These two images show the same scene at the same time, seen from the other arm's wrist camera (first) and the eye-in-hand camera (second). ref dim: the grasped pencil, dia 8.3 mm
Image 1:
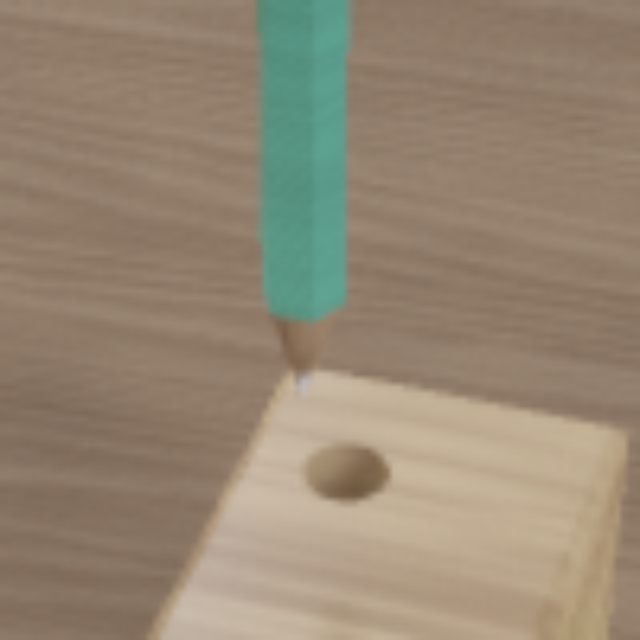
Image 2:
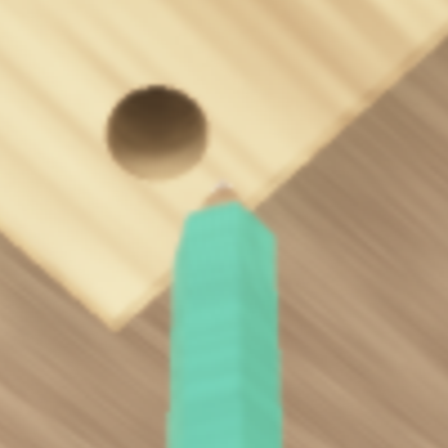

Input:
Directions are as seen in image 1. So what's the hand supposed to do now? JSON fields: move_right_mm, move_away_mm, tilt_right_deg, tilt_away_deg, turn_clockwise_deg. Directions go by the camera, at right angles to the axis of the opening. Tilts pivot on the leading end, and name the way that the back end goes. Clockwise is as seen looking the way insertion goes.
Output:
{"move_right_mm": 4.4, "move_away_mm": 3.9, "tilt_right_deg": 0, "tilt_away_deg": 0, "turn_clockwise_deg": 0}
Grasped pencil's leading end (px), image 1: (302, 391)
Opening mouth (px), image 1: (346, 472)
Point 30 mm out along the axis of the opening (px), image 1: (349, 229)
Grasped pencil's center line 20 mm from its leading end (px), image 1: (302, 221)
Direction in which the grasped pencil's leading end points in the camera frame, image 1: [0.00, 0.69, 0.72]
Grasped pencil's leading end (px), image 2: (223, 185)
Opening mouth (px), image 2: (157, 133)
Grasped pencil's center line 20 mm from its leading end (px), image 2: (223, 295)
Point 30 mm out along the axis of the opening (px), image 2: (150, 289)
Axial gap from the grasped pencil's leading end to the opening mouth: 13.6 mm
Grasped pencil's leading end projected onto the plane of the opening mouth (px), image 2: (222, 119)
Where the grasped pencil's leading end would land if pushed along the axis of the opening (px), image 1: (303, 497)

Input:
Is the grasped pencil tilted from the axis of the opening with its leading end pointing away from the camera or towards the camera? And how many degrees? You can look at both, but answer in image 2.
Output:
0°

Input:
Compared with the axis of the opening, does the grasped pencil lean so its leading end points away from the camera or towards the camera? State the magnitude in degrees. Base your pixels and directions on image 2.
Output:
0°
